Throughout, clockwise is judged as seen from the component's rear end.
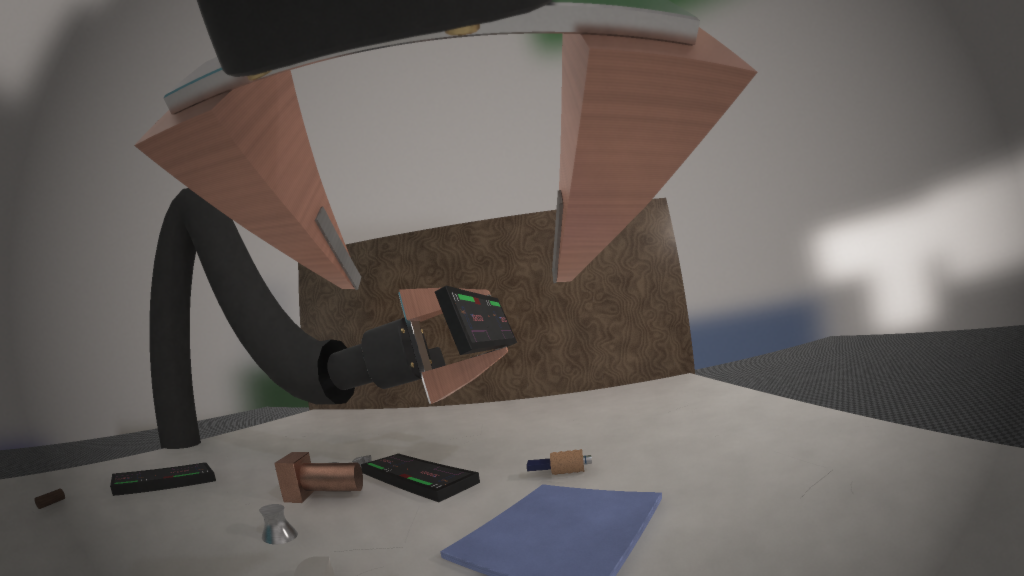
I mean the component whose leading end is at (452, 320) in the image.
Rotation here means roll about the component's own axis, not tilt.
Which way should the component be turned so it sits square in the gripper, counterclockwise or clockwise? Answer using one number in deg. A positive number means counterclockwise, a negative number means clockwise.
7
